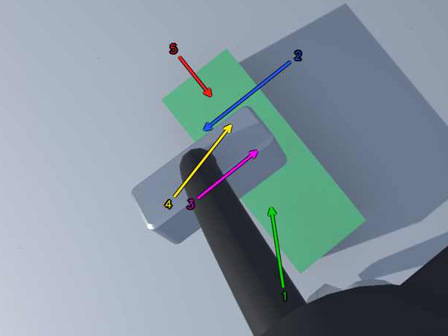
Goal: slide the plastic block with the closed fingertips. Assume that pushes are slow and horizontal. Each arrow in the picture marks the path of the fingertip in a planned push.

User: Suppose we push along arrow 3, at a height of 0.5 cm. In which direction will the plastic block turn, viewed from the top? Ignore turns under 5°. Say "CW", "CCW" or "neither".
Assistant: CW
